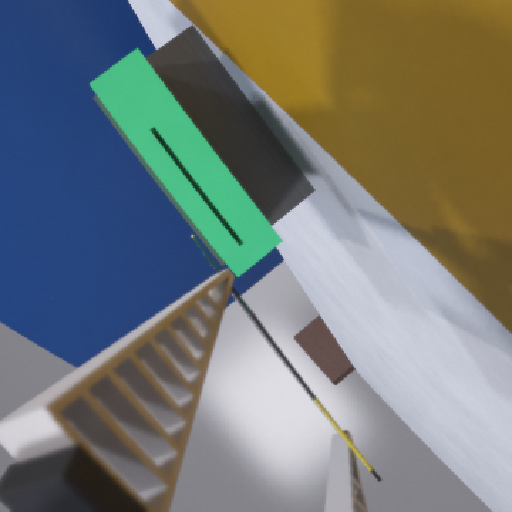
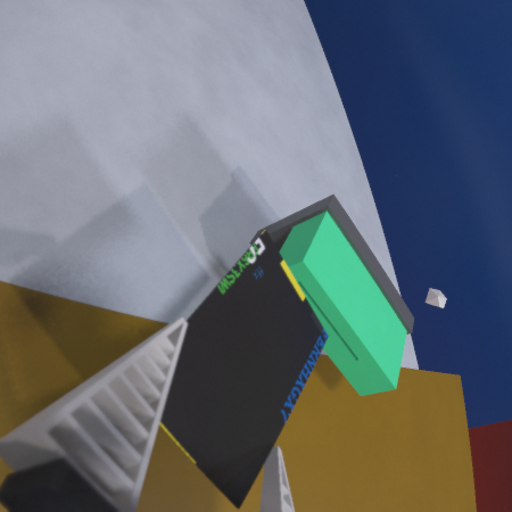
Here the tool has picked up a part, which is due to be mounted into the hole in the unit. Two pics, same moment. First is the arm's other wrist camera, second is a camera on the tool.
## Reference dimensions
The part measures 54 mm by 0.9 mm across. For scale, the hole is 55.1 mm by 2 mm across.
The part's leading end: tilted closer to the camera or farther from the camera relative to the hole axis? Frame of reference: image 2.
farther
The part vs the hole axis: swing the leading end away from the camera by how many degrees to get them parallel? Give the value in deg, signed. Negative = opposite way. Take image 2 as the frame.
-3
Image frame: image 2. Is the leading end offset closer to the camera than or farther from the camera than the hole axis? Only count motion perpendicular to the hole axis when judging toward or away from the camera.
closer
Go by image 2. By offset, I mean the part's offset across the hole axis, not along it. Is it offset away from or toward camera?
Toward
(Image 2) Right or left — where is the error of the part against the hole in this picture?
Left
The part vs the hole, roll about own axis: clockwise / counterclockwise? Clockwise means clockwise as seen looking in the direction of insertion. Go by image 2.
clockwise
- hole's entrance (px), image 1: (196, 187)
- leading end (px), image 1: (235, 297)
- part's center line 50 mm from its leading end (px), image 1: (275, 349)
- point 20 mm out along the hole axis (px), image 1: (201, 189)
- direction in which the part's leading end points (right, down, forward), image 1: [-0.35, -0.08, 0.93]
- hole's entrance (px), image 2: (329, 323)
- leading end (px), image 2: (298, 285)
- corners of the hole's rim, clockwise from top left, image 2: (296, 283), (300, 281), (358, 359), (355, 360)
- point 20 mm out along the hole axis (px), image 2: (318, 353)
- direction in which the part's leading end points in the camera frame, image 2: [0.42, -0.49, 0.77]
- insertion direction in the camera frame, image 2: [0.36, -0.55, 0.75]
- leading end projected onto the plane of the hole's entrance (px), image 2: (311, 257)
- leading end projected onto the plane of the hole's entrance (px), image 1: (227, 285)
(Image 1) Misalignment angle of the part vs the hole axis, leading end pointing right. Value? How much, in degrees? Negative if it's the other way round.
-4
